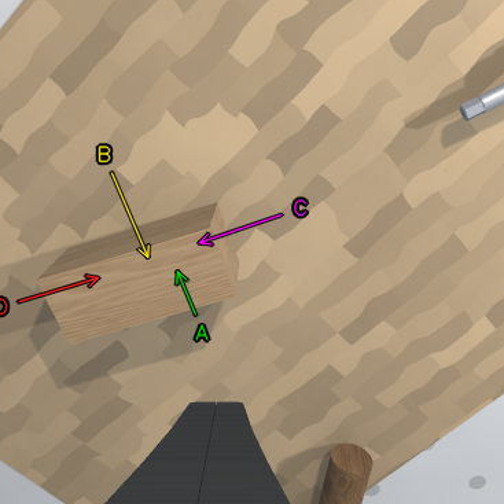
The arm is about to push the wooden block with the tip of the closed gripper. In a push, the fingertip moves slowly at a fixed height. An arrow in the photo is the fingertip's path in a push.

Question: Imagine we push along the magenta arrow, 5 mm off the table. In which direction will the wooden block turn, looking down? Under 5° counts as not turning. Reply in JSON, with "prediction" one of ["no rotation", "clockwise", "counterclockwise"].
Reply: {"prediction": "no rotation"}
